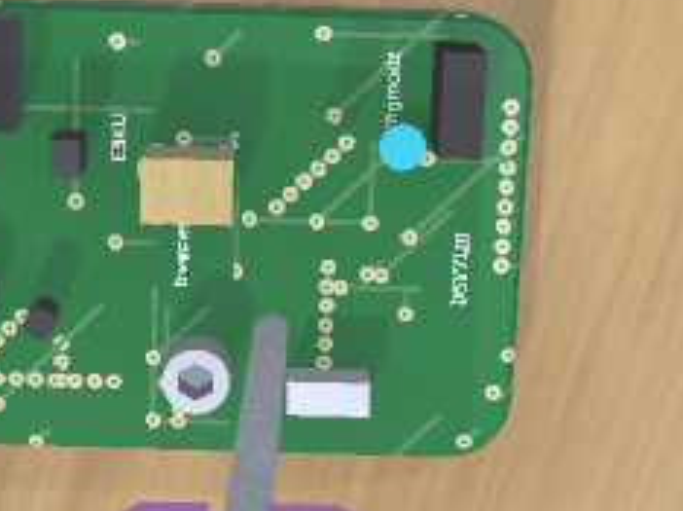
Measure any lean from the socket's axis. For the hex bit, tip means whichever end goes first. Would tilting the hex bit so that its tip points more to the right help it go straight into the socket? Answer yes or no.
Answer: no
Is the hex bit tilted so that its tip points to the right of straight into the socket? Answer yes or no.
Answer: yes
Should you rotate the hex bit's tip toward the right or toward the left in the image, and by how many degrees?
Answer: Toward the left, 2°
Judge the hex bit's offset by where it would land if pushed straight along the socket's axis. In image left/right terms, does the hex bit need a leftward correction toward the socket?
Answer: Yes
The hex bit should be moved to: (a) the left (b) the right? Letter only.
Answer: a
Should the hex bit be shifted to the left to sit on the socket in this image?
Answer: Yes
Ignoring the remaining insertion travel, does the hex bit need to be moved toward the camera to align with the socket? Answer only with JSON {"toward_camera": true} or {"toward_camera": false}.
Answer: {"toward_camera": false}
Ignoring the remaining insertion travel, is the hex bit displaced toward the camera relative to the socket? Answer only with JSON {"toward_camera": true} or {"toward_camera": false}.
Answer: {"toward_camera": true}
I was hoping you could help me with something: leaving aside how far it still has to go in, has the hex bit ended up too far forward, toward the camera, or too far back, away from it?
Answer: forward
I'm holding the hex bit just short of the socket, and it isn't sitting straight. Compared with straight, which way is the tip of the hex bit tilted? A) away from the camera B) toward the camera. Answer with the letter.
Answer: A
